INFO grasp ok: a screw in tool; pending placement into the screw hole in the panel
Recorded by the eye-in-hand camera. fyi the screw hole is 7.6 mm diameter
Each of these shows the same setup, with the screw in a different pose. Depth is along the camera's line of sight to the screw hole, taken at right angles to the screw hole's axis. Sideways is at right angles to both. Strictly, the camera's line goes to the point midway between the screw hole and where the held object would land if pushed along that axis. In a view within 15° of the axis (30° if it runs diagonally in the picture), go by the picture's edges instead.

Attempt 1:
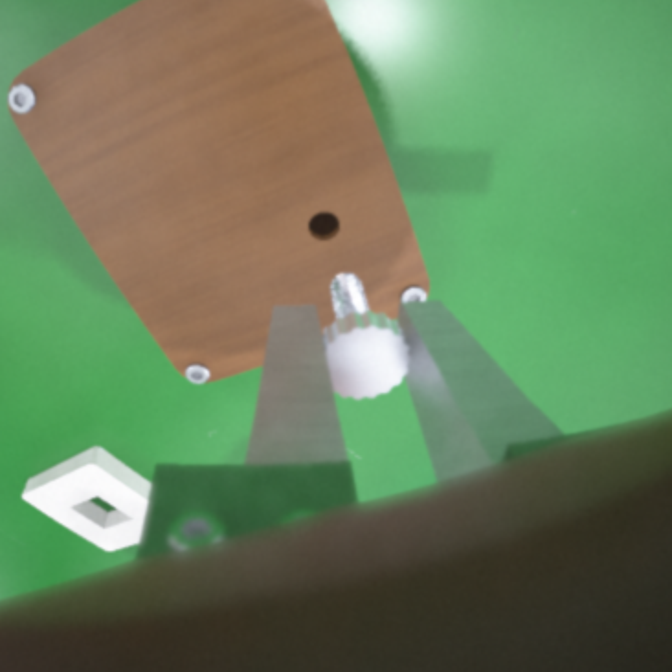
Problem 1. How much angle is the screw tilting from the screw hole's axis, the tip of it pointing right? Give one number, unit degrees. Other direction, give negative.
-1
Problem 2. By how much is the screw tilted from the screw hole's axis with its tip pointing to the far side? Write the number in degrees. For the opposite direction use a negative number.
+2
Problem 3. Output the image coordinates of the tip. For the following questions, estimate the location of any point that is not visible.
(345, 286)
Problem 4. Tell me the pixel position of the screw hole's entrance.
(324, 226)
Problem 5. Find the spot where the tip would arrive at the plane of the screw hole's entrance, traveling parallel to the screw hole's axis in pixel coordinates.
(330, 224)

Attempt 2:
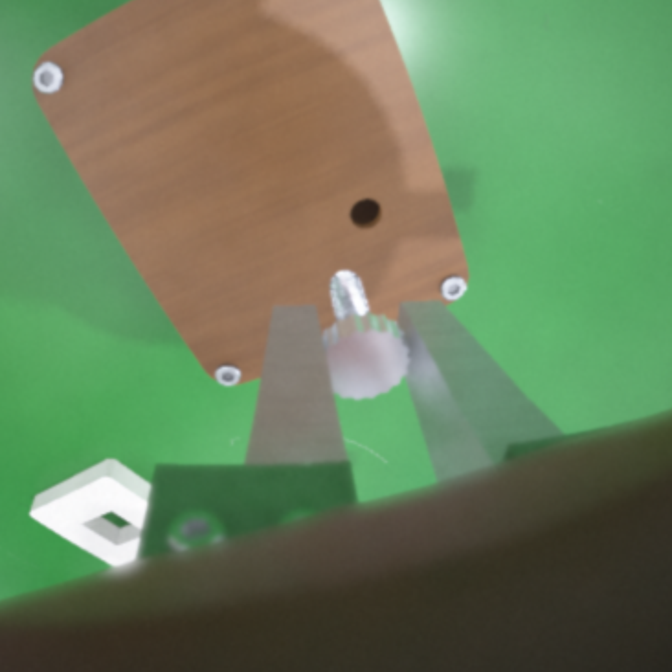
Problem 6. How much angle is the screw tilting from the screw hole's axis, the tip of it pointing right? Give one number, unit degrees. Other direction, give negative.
+2
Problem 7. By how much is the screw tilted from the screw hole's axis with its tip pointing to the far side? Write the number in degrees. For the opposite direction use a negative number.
-1
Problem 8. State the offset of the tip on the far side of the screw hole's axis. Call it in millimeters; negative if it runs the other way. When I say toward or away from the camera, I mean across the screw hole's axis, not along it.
+0.6
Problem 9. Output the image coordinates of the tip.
(344, 283)
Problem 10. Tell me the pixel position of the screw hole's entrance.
(366, 213)
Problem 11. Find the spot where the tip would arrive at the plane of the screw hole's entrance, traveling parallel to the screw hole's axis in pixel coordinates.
(328, 232)

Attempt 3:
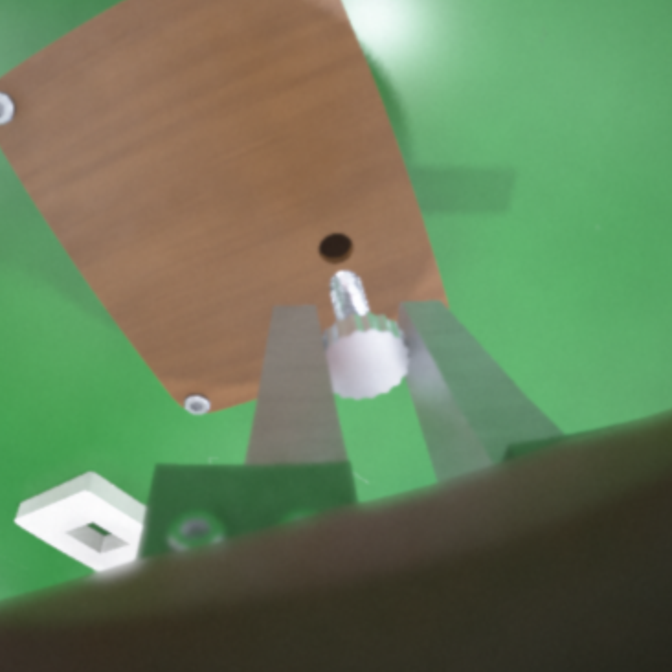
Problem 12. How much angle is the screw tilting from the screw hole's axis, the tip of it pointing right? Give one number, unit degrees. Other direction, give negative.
0
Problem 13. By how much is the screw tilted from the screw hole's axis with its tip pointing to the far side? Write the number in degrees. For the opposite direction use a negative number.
0
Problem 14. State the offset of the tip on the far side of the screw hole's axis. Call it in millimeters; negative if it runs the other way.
0.0
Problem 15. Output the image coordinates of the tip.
(344, 283)
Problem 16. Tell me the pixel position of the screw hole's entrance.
(336, 248)
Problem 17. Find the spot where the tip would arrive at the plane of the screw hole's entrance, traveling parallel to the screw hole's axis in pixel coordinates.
(336, 248)
